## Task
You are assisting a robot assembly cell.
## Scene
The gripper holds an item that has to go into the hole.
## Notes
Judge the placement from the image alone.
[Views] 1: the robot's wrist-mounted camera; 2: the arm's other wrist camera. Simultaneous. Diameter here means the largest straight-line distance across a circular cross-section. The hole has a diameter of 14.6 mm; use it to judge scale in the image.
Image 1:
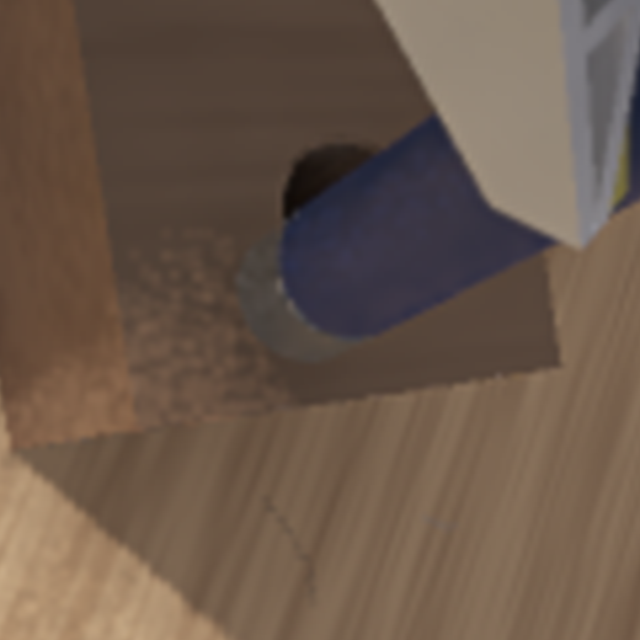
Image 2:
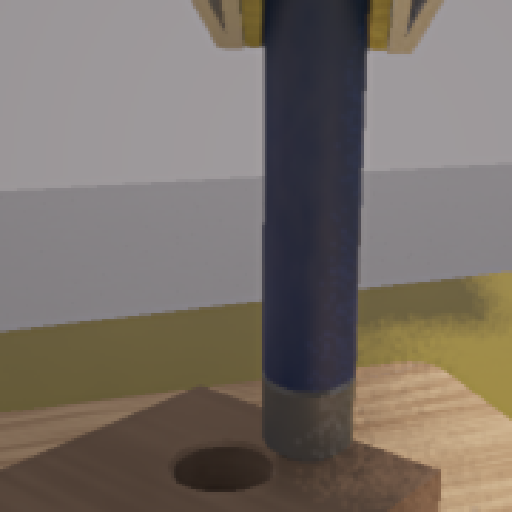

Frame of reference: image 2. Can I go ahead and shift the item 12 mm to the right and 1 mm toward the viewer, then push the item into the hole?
Not yet. That move goes the wrong way. Swing the item's back end 8° away from the viewer, pivoting on its leading end. Shift the item 12 mm to the left and 1 mm toward the viewer. Then guide it straight in.
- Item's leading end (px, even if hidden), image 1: x=301, y=296
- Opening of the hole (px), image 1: x=351, y=211
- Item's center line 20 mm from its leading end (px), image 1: x=385, y=244
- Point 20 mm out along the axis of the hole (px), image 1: x=454, y=176
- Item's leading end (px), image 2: x=307, y=438
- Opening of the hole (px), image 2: x=223, y=464
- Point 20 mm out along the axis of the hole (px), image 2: x=224, y=334
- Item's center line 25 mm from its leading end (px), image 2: x=310, y=283
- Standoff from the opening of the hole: 4 mm
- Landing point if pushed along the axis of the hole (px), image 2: x=307, y=462
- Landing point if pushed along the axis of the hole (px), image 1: x=284, y=300
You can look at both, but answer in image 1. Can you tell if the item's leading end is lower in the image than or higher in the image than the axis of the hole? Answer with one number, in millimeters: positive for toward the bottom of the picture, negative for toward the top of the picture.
7
